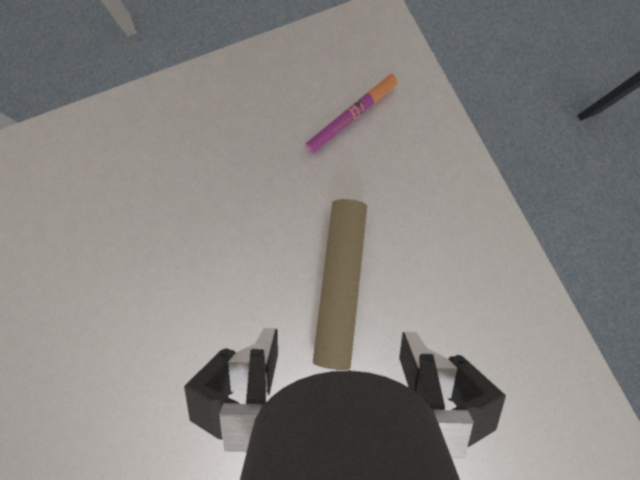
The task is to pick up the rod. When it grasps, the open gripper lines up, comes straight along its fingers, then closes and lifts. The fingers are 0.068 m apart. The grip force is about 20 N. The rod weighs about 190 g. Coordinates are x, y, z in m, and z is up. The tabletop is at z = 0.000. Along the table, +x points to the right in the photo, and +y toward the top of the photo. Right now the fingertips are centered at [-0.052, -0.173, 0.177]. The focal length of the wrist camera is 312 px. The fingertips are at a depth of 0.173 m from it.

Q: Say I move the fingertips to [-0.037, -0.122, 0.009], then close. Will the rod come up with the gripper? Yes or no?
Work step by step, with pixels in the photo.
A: Open fingertips: [314, 273] and [374, 274]
Their height above the table: 0.009 m
Way in: clear.
The fingers overlap it by 0.040 m from their tips.
Width at the pads: 0.041 m
Once gripped, the pads press on it about 5° from head-on.
Weight: about 190 g
Center of mass: [341, 281]
The pads can hold that.
Answer: Yes
